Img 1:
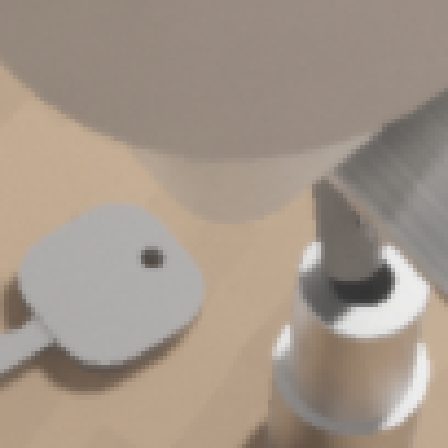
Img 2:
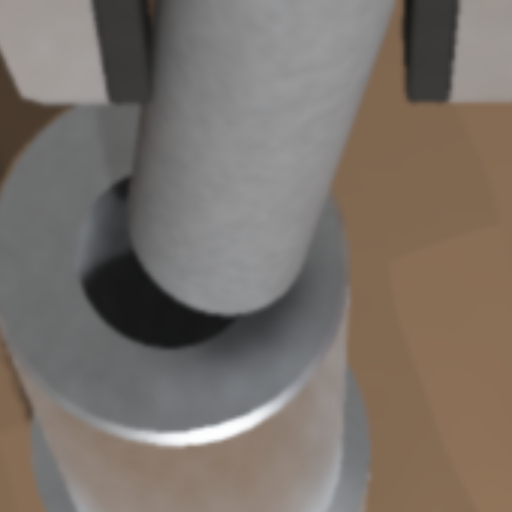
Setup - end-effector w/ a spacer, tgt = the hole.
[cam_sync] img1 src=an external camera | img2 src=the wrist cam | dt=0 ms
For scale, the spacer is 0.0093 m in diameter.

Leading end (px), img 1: x=351, y=256
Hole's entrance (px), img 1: x=363, y=279
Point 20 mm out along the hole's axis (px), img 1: x=374, y=207
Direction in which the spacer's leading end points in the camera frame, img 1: [0.12, 0.59, 0.80]
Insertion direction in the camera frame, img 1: [-0.01, 0.47, 0.88]
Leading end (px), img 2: x=218, y=224
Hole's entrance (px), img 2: x=167, y=258
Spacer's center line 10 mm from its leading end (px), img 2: x=246, y=108
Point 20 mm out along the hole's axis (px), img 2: x=123, y=14
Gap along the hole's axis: 3.0 mm
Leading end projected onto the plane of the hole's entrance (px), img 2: x=222, y=253
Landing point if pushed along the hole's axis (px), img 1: x=349, y=266
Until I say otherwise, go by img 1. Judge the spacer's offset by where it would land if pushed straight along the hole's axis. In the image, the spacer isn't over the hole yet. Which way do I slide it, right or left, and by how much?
Right, 2.3 mm
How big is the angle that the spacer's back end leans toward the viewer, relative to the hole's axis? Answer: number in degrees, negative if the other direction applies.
-7
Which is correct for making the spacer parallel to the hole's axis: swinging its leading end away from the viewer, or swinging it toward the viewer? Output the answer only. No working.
Away
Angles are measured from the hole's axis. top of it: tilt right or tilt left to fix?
right
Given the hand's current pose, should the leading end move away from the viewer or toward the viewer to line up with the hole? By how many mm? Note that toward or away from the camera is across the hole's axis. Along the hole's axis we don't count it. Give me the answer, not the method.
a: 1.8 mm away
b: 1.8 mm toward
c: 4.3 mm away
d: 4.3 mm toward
b
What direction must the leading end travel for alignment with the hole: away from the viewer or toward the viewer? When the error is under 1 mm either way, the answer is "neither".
Toward
